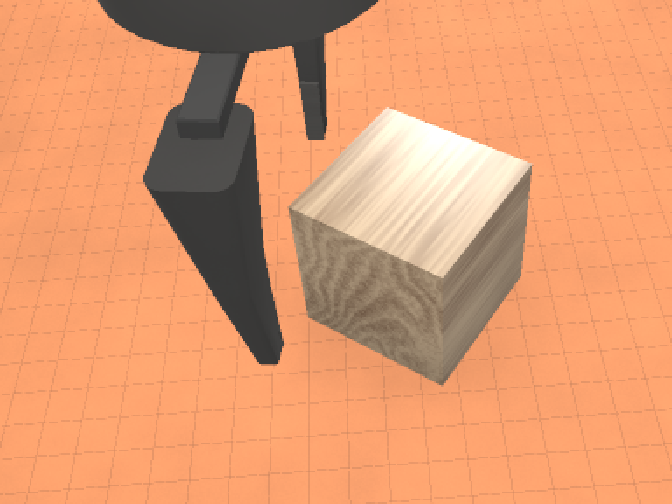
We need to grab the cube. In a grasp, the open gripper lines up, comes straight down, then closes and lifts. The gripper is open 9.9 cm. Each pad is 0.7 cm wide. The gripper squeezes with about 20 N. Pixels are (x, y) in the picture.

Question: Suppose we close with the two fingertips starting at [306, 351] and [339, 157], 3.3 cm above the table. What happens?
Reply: It slips out as the fingers close.
